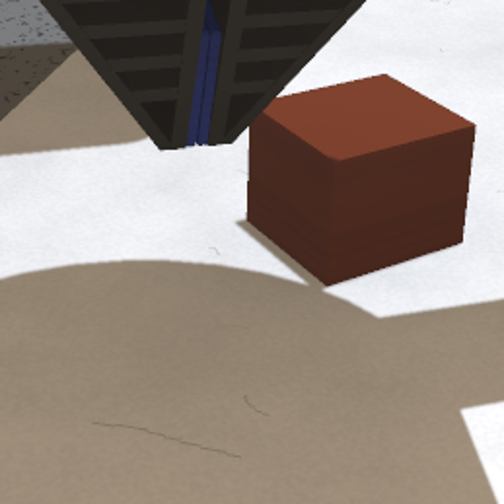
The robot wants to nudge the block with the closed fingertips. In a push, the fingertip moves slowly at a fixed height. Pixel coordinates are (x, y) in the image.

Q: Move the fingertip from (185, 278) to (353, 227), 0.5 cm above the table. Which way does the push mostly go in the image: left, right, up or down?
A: right

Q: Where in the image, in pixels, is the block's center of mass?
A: (357, 174)

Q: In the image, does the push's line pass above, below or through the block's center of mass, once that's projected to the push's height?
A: Below it

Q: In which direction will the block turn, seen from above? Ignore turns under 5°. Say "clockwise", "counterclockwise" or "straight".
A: counterclockwise
